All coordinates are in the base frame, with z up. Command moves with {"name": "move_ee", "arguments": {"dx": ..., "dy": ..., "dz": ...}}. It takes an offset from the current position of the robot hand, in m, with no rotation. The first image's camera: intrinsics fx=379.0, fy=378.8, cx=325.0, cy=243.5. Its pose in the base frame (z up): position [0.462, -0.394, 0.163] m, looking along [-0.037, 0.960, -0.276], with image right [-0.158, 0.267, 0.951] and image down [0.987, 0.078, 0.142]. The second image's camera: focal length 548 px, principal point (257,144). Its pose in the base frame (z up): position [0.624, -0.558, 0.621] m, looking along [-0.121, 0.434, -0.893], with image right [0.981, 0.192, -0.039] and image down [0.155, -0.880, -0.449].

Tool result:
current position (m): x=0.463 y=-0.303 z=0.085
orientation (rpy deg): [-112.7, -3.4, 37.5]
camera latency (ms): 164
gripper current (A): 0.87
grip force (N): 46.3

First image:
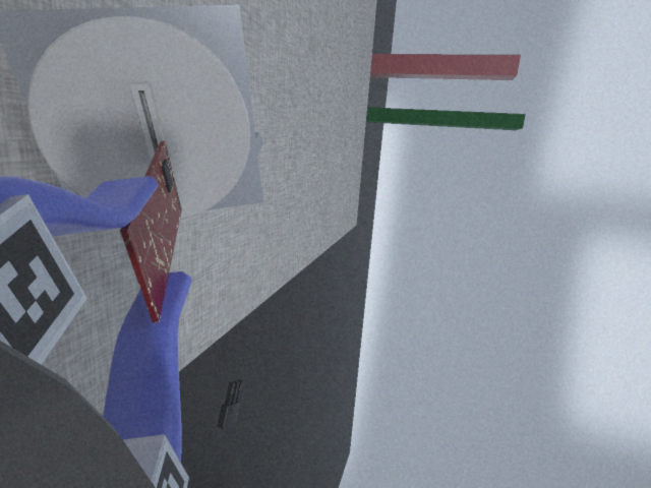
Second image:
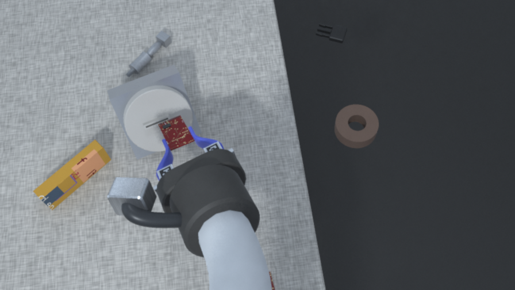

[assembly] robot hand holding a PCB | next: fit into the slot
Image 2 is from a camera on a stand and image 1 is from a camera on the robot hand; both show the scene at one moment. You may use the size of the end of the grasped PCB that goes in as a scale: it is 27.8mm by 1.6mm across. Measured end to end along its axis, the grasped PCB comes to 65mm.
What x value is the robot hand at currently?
0.463 m

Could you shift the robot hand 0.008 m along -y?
{"name": "move_ee", "arguments": {"dx": 0.000, "dy": -0.008, "dz": 0.000}}
